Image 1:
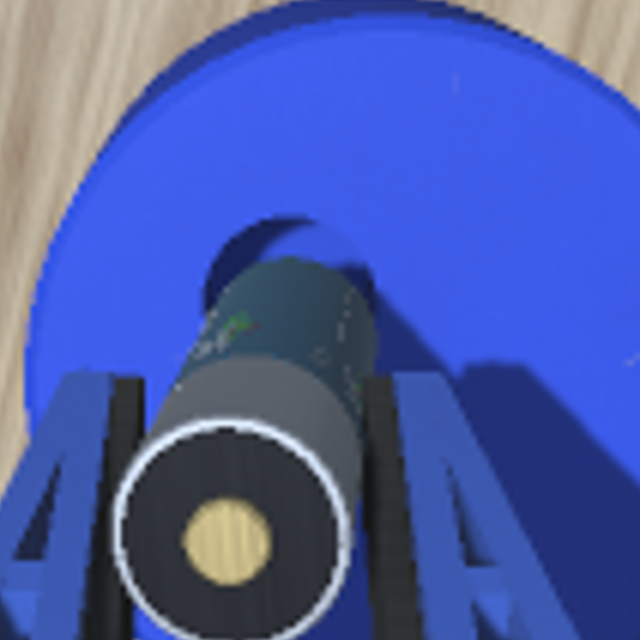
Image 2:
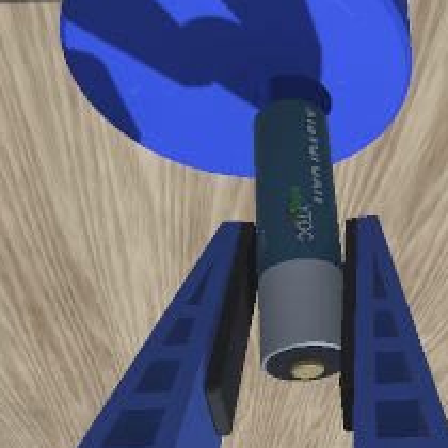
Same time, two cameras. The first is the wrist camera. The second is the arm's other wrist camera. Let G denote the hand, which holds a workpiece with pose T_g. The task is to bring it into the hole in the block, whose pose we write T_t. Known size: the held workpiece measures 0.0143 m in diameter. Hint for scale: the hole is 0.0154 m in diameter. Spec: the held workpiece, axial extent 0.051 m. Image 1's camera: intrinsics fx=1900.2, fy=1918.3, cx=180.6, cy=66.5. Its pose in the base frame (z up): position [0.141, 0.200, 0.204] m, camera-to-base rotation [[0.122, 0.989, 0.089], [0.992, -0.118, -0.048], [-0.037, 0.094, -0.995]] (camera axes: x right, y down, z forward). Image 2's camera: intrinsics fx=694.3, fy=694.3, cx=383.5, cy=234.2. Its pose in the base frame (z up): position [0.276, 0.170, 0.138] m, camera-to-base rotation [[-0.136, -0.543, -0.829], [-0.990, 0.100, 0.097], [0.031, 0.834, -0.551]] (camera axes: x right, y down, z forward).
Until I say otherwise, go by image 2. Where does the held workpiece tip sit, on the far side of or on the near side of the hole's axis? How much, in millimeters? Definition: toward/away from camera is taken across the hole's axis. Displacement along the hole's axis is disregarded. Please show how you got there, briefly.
Image 2: tip at (290, 123), hole at (293, 102)
Image 1: tip at (292, 340), hole at (289, 303)
Let g be the gap along the axis, d the offset away from image 2's camera, and s the offset to the right in image 2
s ≈ -0.4 mm
In image 2 it looks 4.1 mm out along the axis: 0.72 g + 0.7 d = 4.1
In image 1 it looks 3.1 mm out along the axis: 0.22 g - 0.94 d - 0.25 s = 3.1
Solving: g = 7.2 mm, d = -1.5 mm
Final answer: 1.5 mm to the near side

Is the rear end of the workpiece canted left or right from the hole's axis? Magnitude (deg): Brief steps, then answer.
Tip at (290, 123)
50 mm back along its center line: (307, 364)
If it were straight, that would be at (276, 366)
The difference has a component of 30.7 px right
At about 6.54 px/mm, that's 30.7 / 6.54 = 4.7 mm
Its rear end leans asin(4.7 / 50) = 5° that way, so its tip points left
Final answer: 5° right

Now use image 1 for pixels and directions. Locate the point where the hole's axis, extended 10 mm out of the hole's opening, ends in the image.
(291, 329)

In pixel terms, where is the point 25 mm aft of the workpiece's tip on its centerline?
(266, 420)

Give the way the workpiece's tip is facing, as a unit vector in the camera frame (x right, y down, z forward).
[0.13, -0.09, 0.99]

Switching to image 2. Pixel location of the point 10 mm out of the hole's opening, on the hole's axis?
(291, 140)

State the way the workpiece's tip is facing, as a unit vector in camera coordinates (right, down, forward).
[-0.12, -0.83, 0.54]

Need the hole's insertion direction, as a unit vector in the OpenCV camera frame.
[-0.03, -0.83, 0.55]

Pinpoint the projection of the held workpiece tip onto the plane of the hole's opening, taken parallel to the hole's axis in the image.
(292, 96)

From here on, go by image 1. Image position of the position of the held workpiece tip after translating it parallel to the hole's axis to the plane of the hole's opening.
(290, 320)
